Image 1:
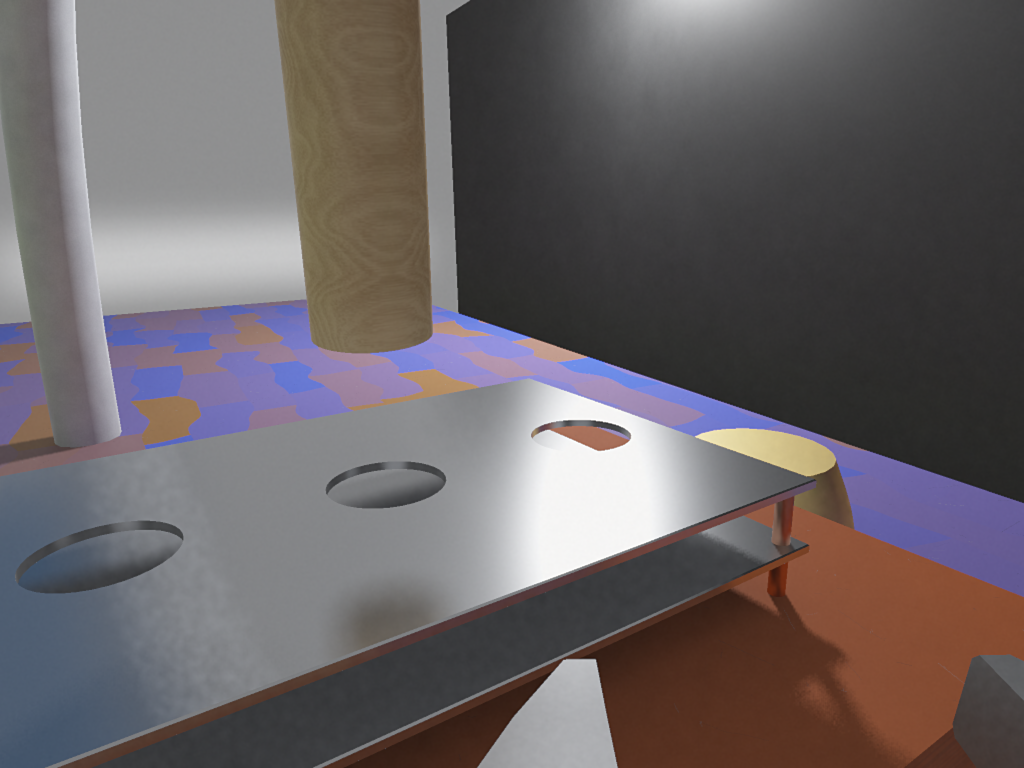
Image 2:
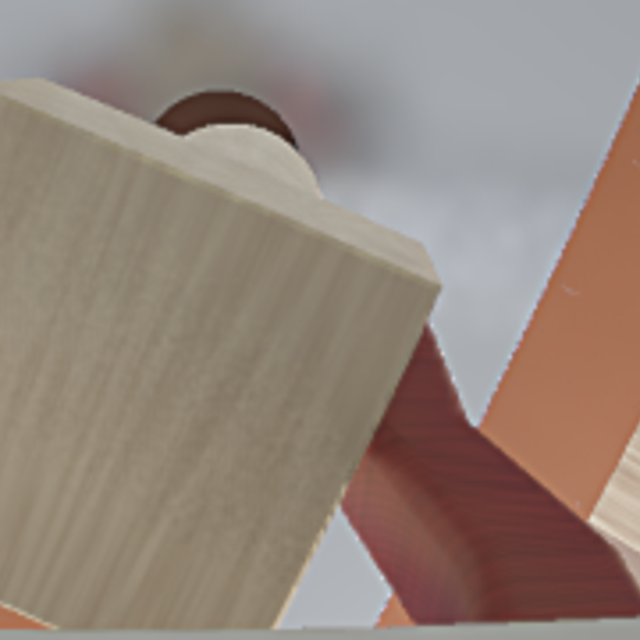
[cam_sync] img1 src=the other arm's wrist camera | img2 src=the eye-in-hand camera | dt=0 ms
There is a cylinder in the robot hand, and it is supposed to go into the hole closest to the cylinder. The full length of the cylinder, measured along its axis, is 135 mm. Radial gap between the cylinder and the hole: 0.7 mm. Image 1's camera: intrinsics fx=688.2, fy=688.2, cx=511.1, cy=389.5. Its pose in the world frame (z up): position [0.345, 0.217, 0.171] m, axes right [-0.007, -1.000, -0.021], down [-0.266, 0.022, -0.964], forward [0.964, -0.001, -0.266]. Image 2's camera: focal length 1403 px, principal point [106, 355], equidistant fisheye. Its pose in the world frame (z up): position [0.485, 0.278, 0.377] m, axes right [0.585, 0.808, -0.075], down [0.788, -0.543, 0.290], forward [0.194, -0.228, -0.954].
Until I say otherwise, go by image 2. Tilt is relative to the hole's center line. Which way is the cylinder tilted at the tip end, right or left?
Right
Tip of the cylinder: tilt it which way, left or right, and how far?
4.9° to the left
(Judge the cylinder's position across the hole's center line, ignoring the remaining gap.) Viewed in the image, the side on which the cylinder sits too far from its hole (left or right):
Right
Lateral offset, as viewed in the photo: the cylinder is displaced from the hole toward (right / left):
Right
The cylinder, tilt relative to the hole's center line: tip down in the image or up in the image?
down
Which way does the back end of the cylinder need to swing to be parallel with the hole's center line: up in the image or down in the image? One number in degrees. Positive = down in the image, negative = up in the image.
4.3
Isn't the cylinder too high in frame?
No
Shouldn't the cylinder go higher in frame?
Yes
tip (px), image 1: [372, 334]
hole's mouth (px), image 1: [386, 483]
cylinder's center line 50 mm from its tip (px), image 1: [358, 133]
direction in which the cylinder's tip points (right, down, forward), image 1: [0.00, 0.93, 0.37]
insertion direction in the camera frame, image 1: [0.02, 0.96, 0.27]
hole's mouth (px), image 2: [220, 171]
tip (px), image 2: [231, 215]
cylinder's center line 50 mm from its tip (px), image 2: [205, 257]
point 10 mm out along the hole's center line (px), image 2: [220, 179]
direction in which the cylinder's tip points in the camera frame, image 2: [0.16, -0.21, 0.96]
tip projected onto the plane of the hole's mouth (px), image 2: [229, 175]
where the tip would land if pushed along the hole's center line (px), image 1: [384, 480]
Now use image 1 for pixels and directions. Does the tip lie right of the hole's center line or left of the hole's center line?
left
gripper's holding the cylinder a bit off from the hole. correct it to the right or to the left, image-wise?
to the right
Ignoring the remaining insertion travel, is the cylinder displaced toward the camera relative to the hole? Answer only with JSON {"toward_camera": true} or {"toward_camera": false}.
{"toward_camera": false}
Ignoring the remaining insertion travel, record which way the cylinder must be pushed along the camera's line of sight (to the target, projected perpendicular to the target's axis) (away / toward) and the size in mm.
Toward, 1.9 mm
